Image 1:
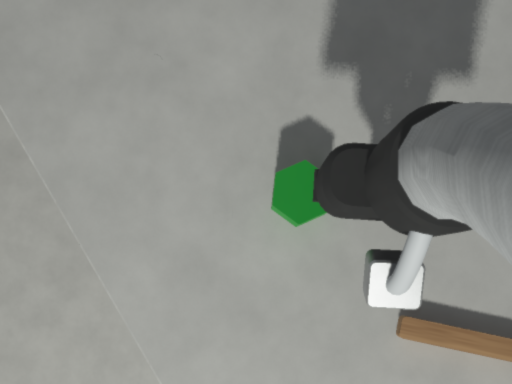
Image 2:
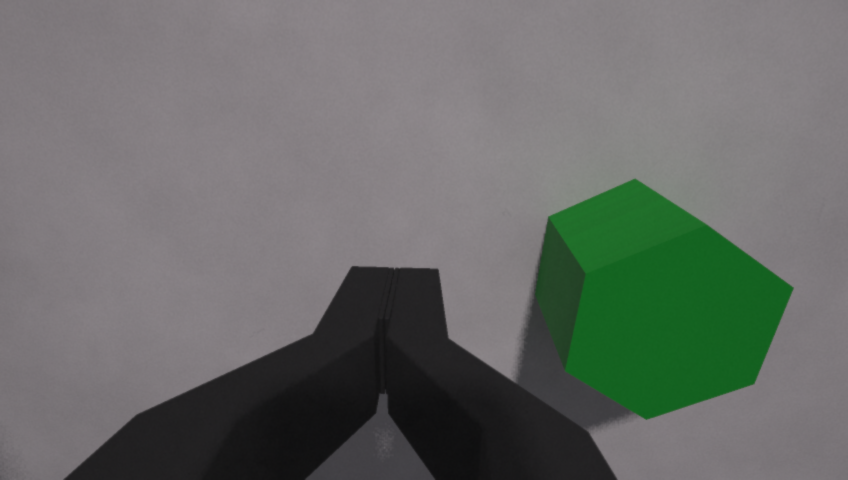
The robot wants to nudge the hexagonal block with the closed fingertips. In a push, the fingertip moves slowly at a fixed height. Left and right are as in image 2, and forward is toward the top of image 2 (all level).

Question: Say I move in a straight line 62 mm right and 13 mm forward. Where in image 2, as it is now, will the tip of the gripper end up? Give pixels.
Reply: [651, 260]

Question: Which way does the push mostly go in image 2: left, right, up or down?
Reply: right

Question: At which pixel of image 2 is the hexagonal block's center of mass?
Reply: [640, 291]

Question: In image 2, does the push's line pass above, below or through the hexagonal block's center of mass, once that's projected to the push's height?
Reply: Above it

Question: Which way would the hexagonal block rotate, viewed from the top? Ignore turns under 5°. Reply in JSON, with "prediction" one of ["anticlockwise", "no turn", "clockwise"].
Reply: {"prediction": "clockwise"}
